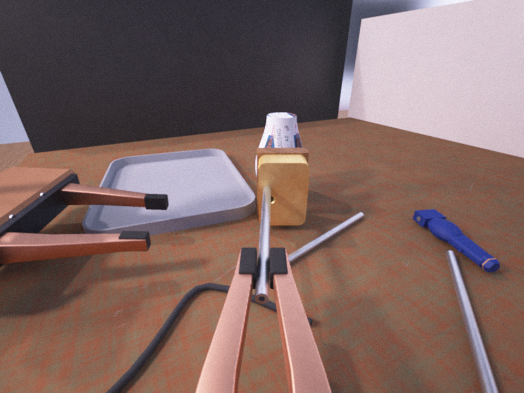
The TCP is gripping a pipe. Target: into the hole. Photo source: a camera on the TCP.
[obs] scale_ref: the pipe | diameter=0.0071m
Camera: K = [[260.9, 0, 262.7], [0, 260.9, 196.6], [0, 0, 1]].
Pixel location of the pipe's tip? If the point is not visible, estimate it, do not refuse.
(267, 189)

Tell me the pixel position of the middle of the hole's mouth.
(270, 199)

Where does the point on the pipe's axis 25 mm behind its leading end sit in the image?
(266, 201)

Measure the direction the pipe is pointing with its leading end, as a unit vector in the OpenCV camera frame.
[0.03, -0.43, 0.90]

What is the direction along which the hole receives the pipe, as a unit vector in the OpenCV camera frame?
[0.00, -0.46, 0.89]

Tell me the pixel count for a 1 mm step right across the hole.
1.0

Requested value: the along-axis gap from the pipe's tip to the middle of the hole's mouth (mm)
0.3

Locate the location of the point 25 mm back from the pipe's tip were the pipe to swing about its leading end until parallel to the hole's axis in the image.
(267, 202)

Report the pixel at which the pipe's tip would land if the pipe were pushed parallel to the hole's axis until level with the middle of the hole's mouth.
(267, 189)

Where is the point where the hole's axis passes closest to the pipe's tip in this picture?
(270, 199)

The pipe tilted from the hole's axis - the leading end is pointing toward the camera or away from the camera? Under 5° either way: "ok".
ok

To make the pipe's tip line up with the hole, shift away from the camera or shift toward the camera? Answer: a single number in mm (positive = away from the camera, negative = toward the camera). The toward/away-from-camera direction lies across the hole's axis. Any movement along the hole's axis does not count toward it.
10.9

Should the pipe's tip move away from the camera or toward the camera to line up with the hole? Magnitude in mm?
10.9 mm away
